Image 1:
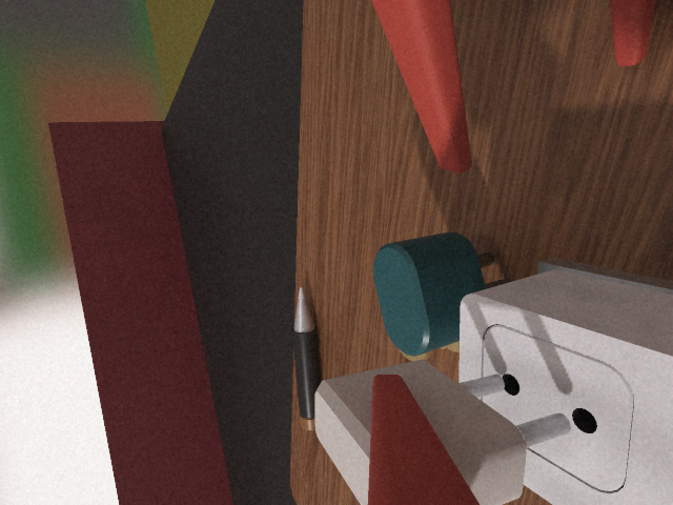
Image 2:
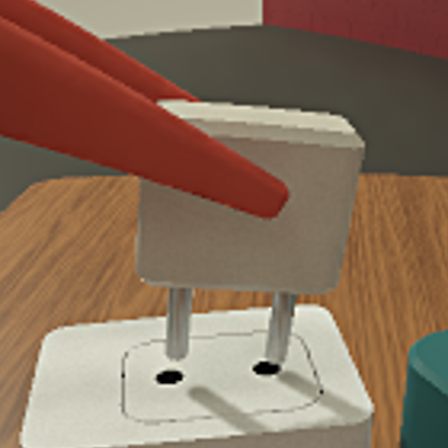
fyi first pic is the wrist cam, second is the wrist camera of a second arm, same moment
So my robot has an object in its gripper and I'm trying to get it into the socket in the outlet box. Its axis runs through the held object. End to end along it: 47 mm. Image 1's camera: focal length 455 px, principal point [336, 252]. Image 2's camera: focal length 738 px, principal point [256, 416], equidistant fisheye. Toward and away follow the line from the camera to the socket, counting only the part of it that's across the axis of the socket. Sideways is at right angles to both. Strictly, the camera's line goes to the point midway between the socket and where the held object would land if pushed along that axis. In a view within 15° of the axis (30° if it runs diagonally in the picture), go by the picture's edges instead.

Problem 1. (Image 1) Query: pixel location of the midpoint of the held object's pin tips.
[529, 401]
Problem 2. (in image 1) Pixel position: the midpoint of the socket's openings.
[544, 401]
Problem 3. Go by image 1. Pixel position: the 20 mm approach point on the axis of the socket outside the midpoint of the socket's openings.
[485, 431]
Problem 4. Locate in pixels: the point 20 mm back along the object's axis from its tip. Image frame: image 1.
[459, 420]
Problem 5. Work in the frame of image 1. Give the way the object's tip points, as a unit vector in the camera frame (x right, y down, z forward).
[0.92, -0.09, 0.39]
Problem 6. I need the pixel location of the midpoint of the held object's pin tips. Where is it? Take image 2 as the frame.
[225, 357]
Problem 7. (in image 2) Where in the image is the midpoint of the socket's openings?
[218, 372]
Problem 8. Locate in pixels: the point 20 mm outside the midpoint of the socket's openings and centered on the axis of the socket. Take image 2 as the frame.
[212, 278]
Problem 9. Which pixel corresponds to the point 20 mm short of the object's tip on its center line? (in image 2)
[236, 263]
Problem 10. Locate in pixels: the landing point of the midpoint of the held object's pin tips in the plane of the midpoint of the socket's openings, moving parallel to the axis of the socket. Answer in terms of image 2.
[226, 373]
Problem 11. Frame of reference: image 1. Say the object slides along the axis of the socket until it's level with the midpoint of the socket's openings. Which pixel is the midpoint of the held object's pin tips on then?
[538, 396]
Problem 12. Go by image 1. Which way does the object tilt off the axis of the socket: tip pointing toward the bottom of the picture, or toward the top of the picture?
Down
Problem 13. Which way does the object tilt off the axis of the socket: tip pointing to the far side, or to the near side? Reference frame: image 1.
Near side
